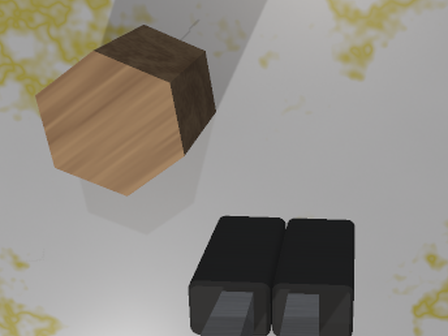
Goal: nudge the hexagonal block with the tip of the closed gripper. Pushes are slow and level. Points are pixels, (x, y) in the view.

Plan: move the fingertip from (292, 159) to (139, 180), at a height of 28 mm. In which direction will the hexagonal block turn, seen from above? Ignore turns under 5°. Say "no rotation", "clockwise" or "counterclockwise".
clockwise
